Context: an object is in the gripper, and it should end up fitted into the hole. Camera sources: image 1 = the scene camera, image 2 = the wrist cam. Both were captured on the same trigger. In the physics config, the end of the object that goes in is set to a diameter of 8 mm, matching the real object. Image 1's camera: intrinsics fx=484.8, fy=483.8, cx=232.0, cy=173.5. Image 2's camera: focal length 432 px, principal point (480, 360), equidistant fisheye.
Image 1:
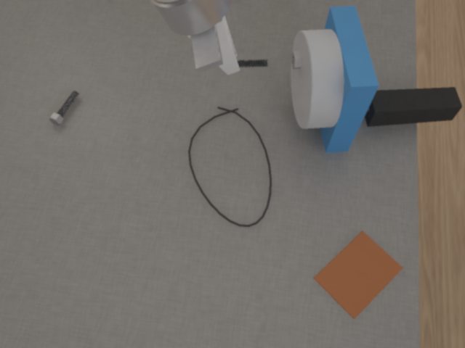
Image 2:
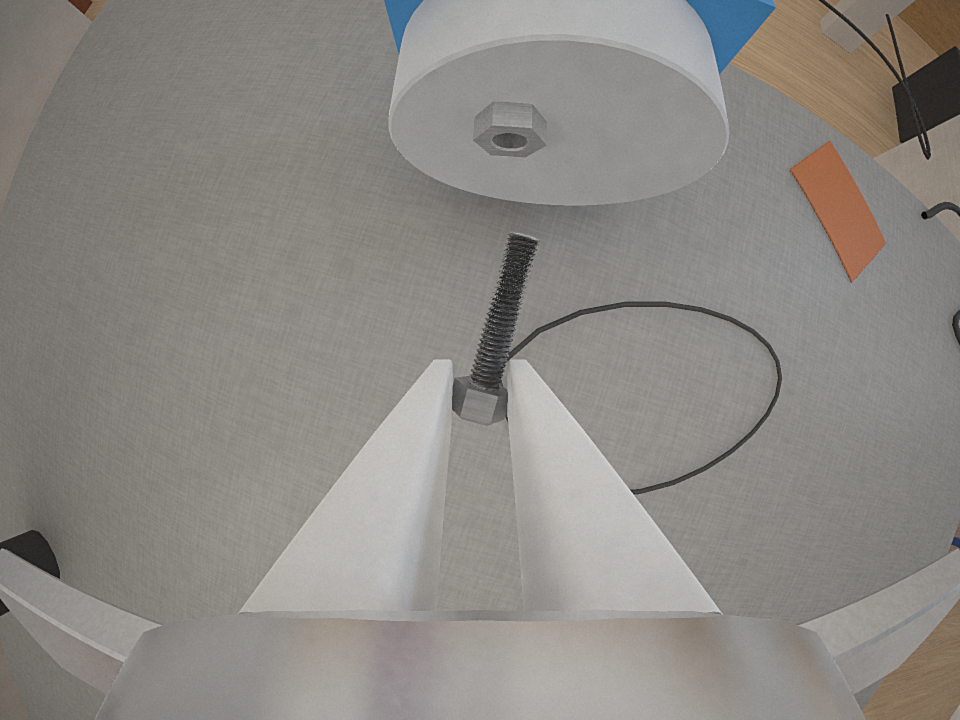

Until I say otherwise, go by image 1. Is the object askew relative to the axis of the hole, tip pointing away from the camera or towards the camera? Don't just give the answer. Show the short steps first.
If it were straight, the object would be seen about 81° from end-on
It's seen about 97° from end-on
Its rear end leans 97 - 81 = 16° away from the camera, so its tip points towards the camera
Final answer: towards
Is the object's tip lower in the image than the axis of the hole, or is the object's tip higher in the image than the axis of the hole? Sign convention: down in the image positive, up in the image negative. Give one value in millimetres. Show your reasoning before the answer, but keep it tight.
Tip at (268, 62), hole at (293, 60)
Gap along the axis ≈ 25.9 mm
Pushed straight in, it lands at (294, 61)
Its miss has a component of 1.4 px down in the image
Scale that way ≈ 1.02 px/mm
Offset = 1.4 / 1.02 = 1.4 mm
Final answer: 1.4
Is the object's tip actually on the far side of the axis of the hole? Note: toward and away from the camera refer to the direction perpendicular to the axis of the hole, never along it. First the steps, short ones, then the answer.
Image 1: tip at (268, 62), hole at (293, 60)
Image 2: tip at (524, 235), hole at (509, 142)
Let g be the gap along the axis, d the offset away from image 1's camera, and s the offset downward in image 1
s ≈ 1.4 mm
In image 1 it looks 24.4 mm out along the axis: 0.98 g + 0.2 d = 24.4
In image 2 it looks 4.3 mm across the axis (right is positive): -0.68 d + 0.73 s = 4.3
Solving: g = 25.9 mm, d = -4.8 mm
Final answer: no
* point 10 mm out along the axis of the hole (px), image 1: (283, 60)
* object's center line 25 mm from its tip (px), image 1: (243, 63)
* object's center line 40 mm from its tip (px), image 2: (480, 397)
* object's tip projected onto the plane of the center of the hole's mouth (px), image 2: (527, 138)
